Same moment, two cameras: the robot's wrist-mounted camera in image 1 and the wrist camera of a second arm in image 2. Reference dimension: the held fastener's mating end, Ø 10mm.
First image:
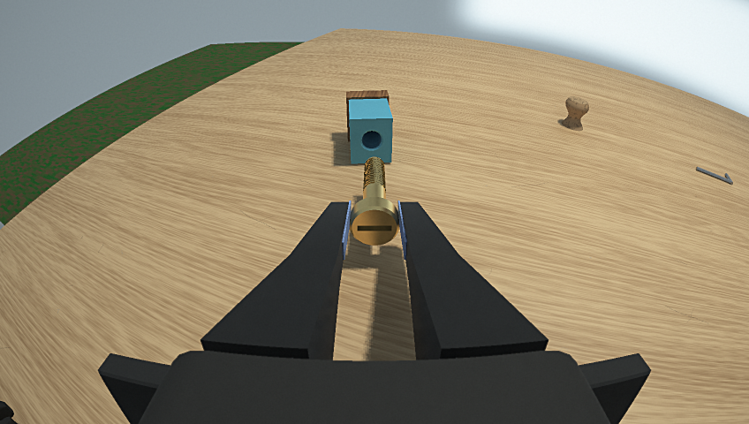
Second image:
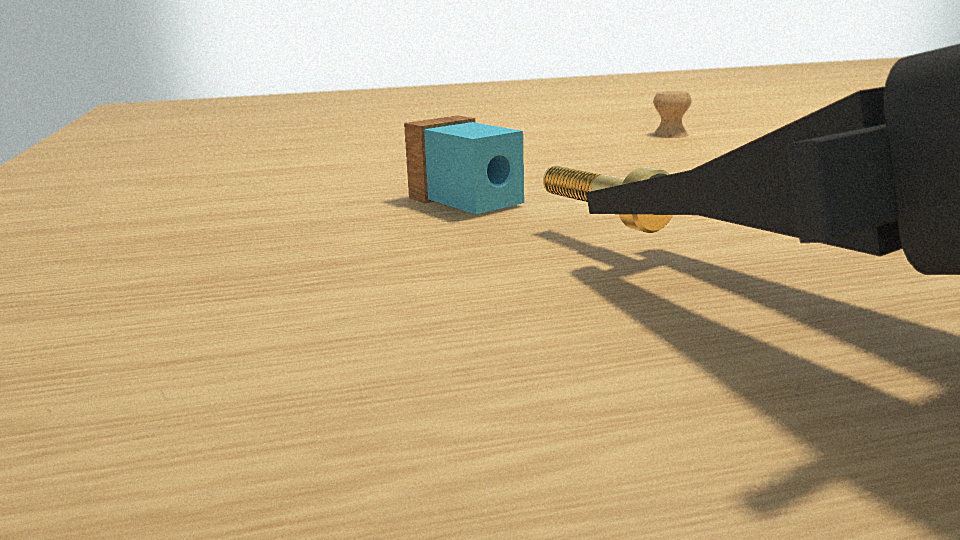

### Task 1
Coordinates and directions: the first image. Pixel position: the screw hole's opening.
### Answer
(371, 140)

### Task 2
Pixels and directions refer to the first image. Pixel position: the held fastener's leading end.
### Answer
(374, 165)

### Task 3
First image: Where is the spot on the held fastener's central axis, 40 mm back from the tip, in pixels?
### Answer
(374, 213)

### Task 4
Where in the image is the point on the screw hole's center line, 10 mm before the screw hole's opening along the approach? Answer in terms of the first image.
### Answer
(373, 148)

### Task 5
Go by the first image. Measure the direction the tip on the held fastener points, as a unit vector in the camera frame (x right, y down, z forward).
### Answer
[0.00, -0.58, 0.81]

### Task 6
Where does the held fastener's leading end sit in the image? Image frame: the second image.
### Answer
(553, 179)

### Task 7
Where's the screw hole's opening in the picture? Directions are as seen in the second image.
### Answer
(500, 170)

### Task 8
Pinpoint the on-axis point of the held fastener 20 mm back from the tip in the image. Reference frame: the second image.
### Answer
(591, 187)

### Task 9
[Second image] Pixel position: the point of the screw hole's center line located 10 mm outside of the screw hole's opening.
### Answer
(517, 174)

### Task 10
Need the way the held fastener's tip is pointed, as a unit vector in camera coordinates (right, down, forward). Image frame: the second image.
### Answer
[-0.55, -0.23, 0.80]

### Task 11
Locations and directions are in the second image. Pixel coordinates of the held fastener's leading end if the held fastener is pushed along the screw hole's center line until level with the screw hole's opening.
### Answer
(498, 166)

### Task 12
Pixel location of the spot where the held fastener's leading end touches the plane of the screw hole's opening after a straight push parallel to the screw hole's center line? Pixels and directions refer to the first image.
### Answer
(370, 138)

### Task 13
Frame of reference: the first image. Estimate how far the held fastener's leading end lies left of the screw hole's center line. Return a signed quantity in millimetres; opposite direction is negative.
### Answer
0.6

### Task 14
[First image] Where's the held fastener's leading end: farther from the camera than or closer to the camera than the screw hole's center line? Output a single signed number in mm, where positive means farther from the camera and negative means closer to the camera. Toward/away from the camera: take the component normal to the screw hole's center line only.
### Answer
-1.6

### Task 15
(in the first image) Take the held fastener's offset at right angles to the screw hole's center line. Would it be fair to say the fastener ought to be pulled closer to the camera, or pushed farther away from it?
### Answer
pushed

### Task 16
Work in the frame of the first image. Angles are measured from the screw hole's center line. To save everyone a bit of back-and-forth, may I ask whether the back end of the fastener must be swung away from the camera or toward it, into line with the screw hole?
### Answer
Away

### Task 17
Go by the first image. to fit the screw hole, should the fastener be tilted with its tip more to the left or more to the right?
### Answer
left

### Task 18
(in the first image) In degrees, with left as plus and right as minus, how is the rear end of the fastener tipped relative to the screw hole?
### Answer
+4°

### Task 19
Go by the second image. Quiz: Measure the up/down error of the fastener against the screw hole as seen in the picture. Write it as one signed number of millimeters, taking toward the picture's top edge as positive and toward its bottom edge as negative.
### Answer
+1.1 mm

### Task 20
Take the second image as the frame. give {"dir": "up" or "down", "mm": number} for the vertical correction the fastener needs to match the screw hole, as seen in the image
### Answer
{"dir": "down", "mm": 1.1}

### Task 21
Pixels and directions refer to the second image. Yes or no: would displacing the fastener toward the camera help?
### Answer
No
